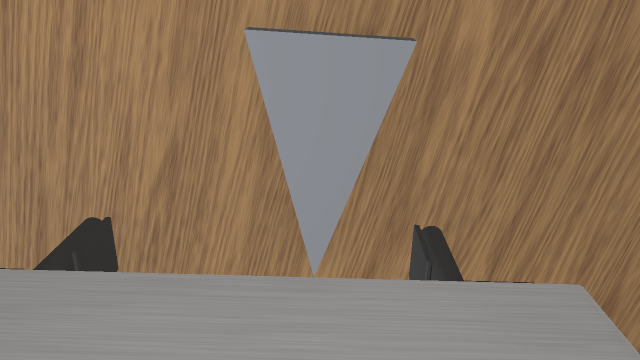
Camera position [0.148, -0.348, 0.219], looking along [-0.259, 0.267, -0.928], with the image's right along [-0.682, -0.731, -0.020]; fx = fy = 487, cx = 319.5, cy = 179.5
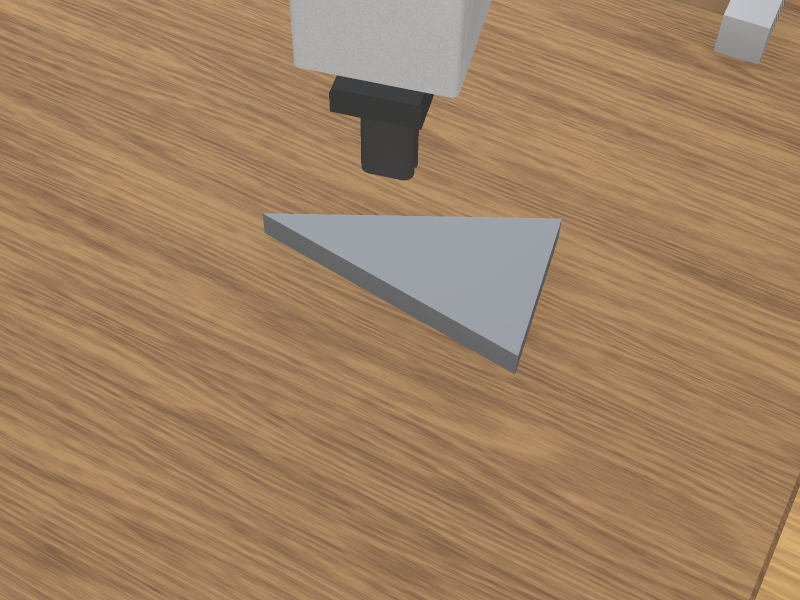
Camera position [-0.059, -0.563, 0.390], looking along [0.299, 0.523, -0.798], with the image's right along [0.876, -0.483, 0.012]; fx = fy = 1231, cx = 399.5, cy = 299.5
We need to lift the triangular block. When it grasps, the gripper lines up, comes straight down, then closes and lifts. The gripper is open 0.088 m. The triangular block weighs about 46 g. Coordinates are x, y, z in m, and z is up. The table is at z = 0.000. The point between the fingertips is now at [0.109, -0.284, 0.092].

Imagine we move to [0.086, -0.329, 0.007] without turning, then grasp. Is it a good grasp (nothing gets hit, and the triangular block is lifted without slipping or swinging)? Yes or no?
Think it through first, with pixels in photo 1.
Open fingertips: [294, 123] and [491, 128]
Their height above the table: 0.007 m
Way in: a finger hits the triangular block at [291, 145].
Answer: No

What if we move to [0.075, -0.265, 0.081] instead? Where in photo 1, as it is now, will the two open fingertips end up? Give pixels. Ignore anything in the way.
[170, 322] and [423, 329]

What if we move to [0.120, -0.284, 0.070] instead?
[115, 188] and [379, 195]

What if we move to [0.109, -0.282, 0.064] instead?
[143, 208] and [393, 214]
